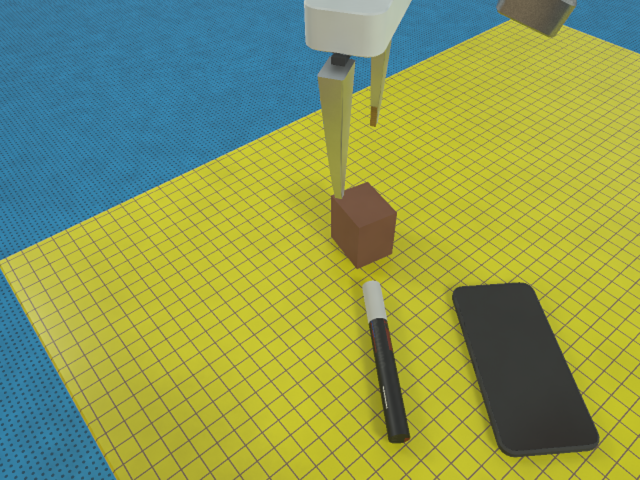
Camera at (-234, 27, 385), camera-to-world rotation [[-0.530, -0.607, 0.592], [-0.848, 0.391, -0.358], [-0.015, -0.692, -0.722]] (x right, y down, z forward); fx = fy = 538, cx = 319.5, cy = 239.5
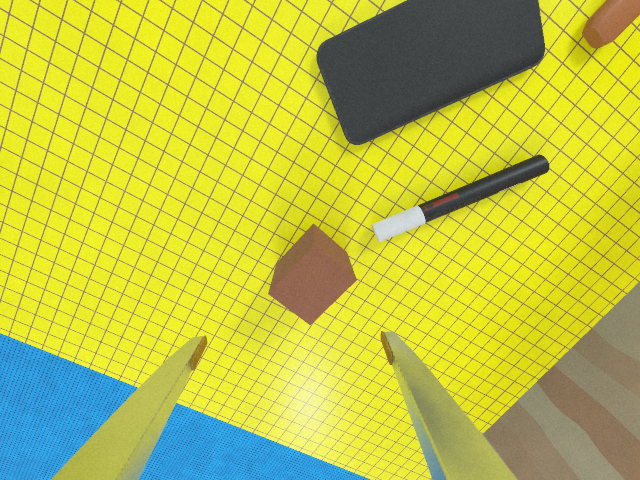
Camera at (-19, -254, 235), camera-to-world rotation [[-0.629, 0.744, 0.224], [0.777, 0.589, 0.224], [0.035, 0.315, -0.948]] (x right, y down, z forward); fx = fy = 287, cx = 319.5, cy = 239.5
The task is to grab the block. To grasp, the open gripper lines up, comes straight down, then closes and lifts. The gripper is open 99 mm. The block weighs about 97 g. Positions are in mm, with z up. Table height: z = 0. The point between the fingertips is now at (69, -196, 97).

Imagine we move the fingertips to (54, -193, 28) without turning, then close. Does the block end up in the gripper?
Yes.

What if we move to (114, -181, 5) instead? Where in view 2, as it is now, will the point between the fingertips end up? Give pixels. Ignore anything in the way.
(282, 315)

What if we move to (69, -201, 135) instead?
(281, 386)

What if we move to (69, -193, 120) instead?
(297, 370)

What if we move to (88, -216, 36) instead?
(262, 290)
